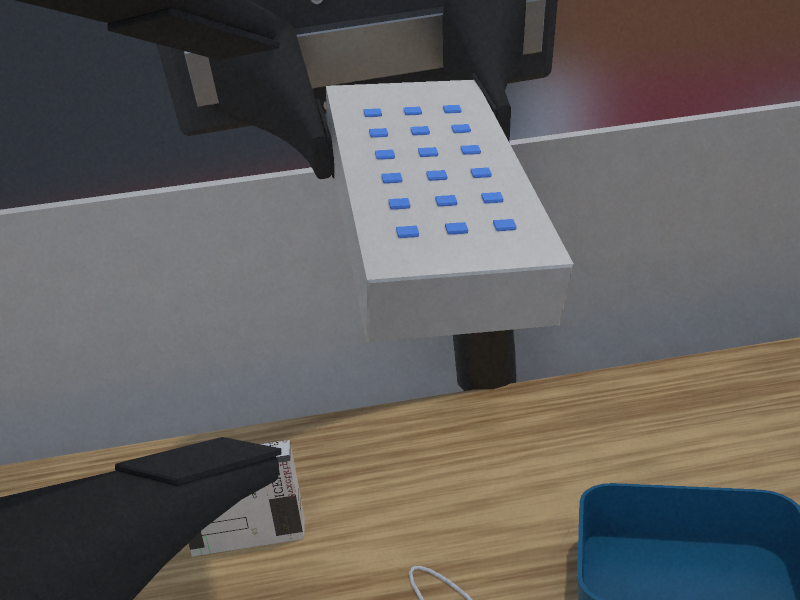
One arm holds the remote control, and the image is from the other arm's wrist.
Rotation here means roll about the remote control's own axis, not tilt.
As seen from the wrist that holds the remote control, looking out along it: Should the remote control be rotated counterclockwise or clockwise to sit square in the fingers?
clockwise
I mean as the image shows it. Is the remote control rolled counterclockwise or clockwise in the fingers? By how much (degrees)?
clockwise, 5°
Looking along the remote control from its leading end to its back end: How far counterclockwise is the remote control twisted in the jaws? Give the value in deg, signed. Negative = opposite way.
-5
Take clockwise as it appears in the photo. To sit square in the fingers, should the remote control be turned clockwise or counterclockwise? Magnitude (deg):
counterclockwise, 5°
